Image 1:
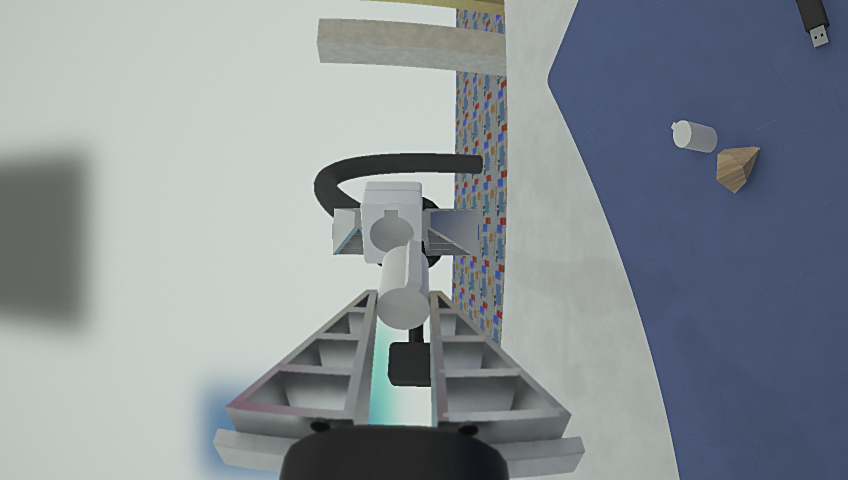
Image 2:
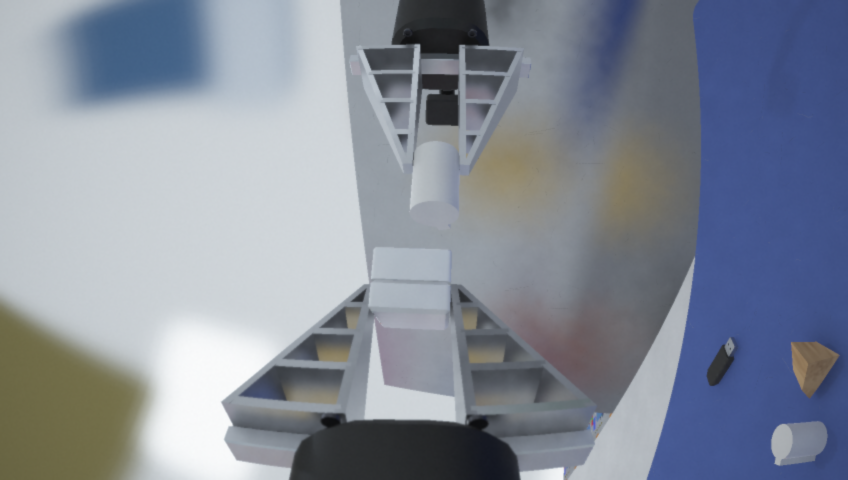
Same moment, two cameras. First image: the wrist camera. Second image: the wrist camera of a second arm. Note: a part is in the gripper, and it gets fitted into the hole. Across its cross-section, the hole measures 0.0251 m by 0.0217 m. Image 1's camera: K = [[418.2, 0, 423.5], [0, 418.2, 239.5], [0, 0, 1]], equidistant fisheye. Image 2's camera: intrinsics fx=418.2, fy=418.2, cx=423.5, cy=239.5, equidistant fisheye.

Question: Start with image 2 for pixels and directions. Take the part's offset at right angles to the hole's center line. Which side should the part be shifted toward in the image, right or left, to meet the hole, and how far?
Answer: Left, 6.9 mm
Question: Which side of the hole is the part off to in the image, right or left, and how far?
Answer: Right, 6.9 mm
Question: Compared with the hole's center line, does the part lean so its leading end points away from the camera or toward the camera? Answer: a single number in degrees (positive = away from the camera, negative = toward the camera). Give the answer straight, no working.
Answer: -6
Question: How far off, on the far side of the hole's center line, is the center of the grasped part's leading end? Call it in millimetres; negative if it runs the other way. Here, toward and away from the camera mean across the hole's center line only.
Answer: -2.6
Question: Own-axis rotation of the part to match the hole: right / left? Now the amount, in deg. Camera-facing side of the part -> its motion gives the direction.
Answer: right, 19°
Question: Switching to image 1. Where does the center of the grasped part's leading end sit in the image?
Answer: (405,265)
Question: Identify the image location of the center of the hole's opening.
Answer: (391,235)
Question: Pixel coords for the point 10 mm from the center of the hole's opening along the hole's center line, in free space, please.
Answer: (390,247)
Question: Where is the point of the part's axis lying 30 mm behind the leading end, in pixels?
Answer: (403,307)
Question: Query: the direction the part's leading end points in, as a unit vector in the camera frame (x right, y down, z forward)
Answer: [-0.01, -0.48, 0.87]
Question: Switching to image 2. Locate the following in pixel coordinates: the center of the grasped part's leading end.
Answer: (434,214)
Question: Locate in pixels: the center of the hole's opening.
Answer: (414,263)
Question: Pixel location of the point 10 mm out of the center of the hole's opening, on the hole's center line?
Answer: (416,240)
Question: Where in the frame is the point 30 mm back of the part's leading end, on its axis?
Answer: (436,158)
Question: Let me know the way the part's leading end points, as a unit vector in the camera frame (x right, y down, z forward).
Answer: [-0.05, 0.89, -0.46]
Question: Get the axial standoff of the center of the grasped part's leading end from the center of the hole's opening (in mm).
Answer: 21.2 mm
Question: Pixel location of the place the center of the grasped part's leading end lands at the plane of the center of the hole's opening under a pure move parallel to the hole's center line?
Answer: (432,262)
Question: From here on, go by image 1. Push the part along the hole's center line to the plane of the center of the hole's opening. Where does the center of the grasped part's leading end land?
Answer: (406,239)
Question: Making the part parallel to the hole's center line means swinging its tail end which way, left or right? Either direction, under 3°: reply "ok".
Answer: ok
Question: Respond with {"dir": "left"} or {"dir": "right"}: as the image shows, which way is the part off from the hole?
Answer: {"dir": "right"}
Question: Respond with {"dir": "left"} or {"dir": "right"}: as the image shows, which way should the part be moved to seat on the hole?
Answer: {"dir": "left"}
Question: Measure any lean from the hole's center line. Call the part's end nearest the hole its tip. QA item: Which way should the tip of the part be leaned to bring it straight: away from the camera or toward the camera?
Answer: The tip should be leaned 5° toward the camera.
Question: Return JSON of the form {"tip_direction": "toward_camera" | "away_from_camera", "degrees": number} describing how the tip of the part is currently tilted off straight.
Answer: {"tip_direction": "away_from_camera", "degrees": 5}
